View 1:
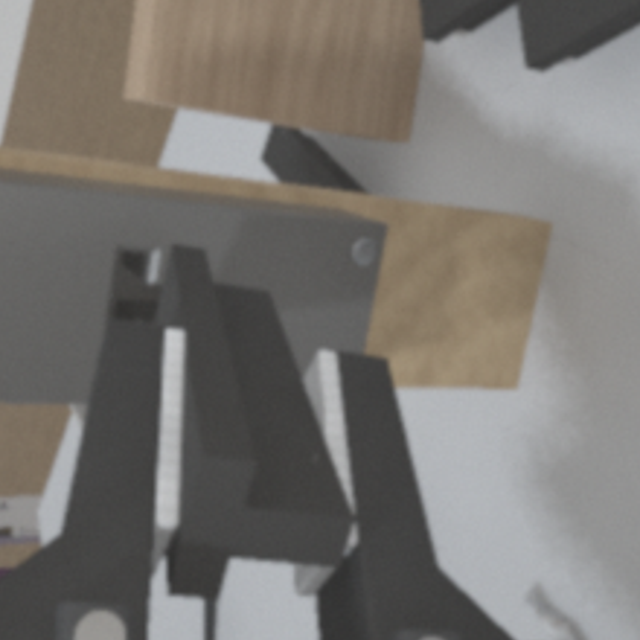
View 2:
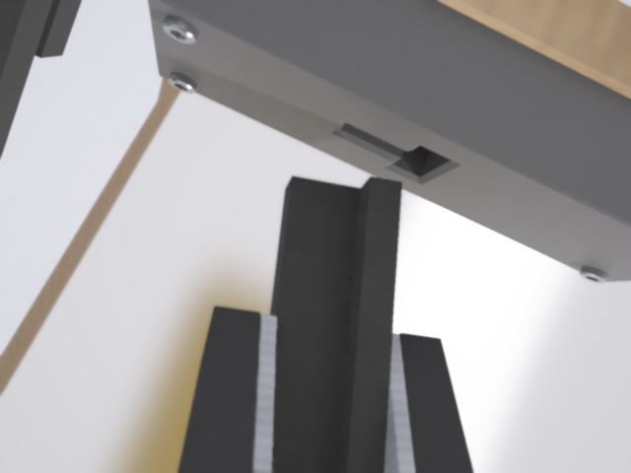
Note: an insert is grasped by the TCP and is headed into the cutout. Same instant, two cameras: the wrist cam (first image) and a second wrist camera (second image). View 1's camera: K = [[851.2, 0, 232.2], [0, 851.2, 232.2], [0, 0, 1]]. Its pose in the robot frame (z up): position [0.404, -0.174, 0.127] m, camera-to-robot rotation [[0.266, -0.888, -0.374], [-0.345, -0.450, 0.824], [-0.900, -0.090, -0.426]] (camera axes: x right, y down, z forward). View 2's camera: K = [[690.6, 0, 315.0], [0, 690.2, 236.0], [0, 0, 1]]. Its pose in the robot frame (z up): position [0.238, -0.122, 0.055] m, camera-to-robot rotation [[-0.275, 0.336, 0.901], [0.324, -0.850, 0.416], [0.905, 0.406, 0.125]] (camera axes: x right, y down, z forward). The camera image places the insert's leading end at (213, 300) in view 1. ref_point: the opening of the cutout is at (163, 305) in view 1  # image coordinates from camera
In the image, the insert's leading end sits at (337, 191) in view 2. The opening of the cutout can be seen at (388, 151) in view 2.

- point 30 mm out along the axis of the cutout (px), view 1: (235, 362)
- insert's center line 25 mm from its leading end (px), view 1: (231, 379)
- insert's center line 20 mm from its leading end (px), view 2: (326, 304)
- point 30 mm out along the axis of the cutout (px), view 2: (320, 315)
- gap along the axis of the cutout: 9 mm
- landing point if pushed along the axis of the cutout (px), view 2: (357, 144)
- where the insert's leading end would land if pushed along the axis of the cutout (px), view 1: (193, 287)
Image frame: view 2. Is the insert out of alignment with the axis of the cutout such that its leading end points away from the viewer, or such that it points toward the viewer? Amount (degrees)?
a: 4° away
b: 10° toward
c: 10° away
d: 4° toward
c
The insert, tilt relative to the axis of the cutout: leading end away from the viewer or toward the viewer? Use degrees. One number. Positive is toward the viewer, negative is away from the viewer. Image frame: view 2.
-10
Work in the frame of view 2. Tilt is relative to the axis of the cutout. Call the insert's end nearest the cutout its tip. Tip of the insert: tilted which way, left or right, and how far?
17° to the left
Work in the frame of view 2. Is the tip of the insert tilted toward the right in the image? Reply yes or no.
no
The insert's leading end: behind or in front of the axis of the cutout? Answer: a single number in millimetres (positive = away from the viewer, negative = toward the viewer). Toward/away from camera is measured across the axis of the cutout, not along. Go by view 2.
3
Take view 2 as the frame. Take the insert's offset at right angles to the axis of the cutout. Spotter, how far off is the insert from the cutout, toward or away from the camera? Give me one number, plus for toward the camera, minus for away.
-3 mm
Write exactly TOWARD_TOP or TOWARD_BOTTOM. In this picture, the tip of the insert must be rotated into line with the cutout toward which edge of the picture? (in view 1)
TOWARD_BOTTOM
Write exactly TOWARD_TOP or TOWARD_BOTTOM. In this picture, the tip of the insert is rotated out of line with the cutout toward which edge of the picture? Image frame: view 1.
TOWARD_TOP
